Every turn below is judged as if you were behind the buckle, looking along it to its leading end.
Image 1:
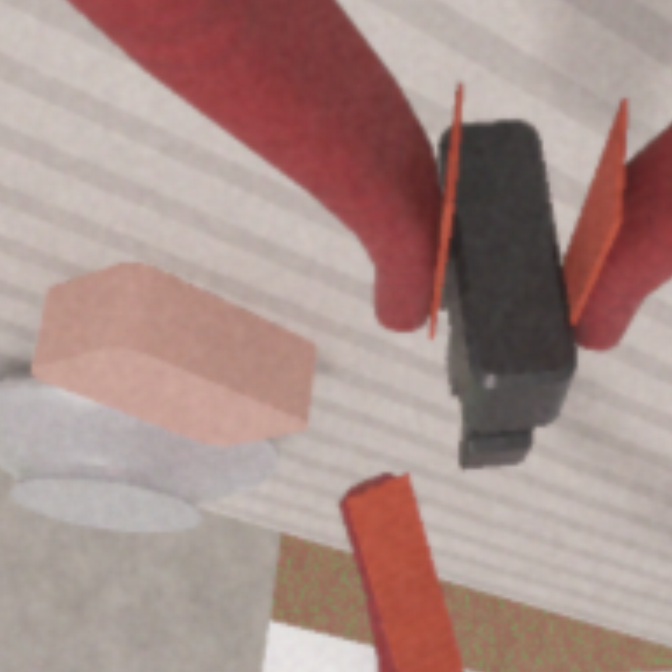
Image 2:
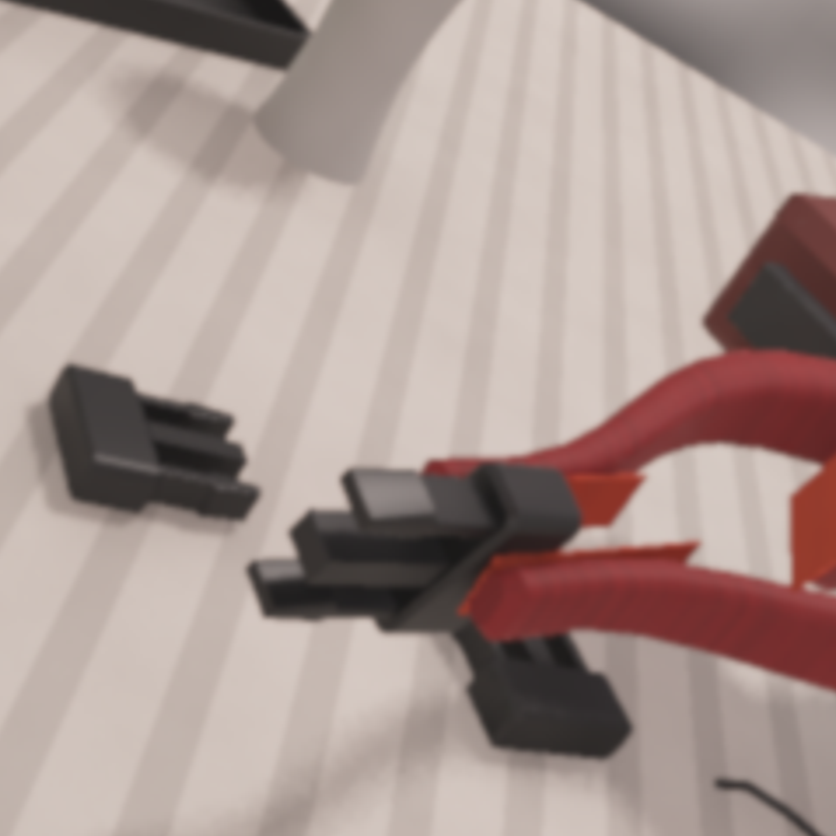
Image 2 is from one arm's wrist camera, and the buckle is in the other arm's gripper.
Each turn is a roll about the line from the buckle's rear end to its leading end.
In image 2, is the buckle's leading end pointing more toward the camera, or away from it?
toward
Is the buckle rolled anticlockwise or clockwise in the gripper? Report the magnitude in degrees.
anticlockwise, 12°
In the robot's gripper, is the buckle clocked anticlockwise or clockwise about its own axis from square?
anticlockwise
